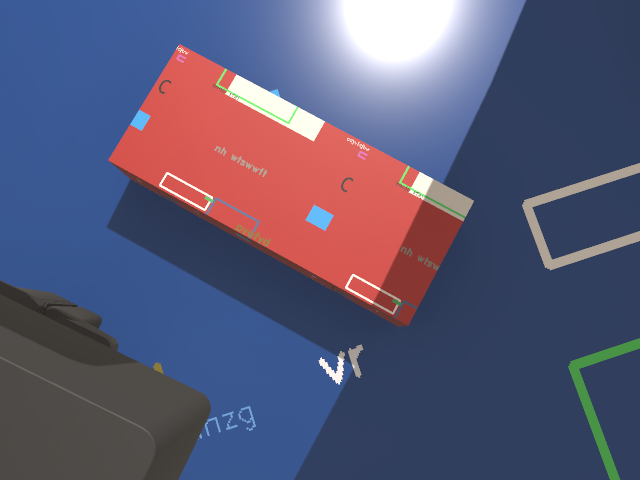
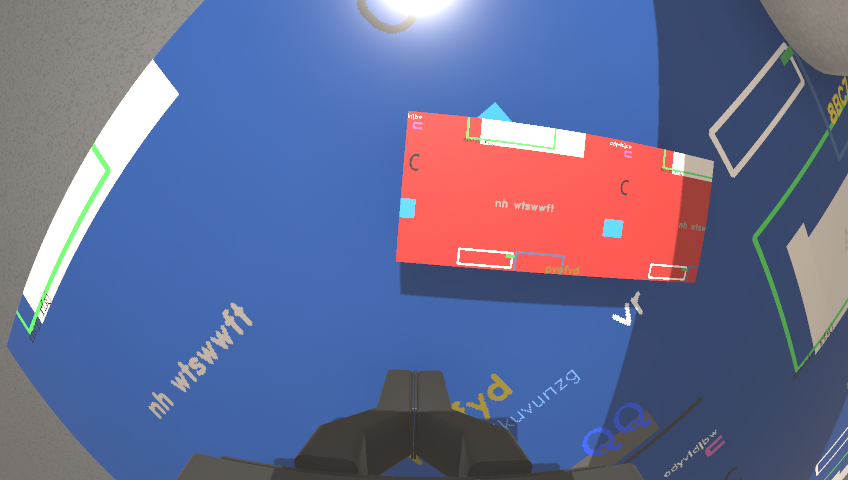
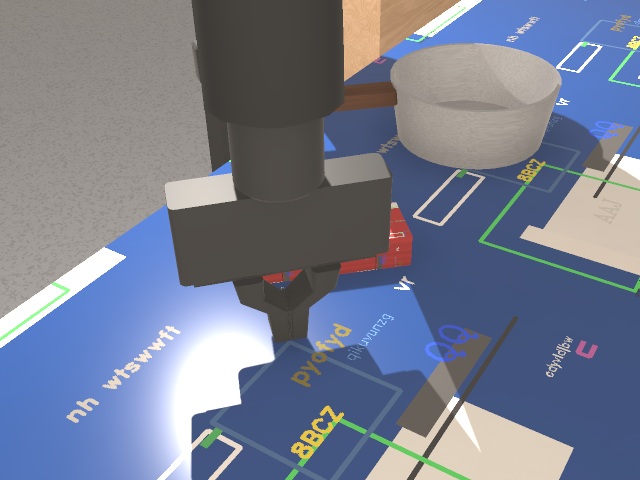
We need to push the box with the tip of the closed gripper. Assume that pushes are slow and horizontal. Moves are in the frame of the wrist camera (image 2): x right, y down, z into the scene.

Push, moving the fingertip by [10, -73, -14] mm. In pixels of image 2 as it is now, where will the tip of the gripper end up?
[443, 205]

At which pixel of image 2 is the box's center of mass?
[563, 201]

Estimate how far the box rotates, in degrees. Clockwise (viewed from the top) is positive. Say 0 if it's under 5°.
22

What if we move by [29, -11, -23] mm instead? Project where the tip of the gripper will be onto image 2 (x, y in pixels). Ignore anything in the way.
[499, 388]

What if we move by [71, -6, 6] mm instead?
[580, 369]

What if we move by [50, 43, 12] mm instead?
[522, 464]

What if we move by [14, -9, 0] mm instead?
[449, 373]

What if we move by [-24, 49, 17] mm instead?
[366, 471]
